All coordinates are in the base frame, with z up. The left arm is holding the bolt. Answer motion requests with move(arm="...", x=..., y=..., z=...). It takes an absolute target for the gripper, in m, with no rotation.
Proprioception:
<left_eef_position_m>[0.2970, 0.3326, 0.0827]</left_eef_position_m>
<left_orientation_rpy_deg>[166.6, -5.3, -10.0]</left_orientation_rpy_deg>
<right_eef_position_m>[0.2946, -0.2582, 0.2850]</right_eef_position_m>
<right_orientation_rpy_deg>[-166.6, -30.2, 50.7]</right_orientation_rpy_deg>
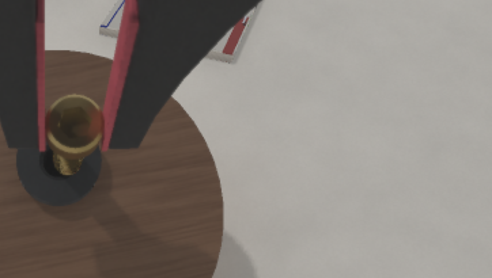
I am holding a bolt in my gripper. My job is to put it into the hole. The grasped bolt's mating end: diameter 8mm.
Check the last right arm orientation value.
[-166.6, -30.2, 50.7]
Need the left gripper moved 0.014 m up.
move(arm="left", x=0.2970, y=0.3326, z=0.0967)
